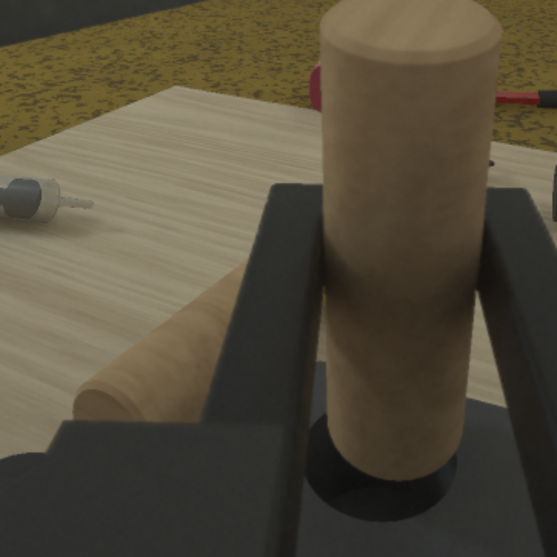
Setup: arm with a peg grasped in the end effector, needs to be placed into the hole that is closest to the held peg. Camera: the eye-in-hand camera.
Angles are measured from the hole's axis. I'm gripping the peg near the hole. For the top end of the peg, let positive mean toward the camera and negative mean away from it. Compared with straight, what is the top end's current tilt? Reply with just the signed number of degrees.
11
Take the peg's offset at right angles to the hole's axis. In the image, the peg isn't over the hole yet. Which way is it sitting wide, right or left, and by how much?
Right, 3 mm
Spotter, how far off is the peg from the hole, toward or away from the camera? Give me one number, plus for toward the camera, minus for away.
-1 mm
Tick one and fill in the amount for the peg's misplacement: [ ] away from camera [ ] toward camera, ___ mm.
Away from camera, 1 mm
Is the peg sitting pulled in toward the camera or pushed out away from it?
Pushed out away from the camera, 1 mm.
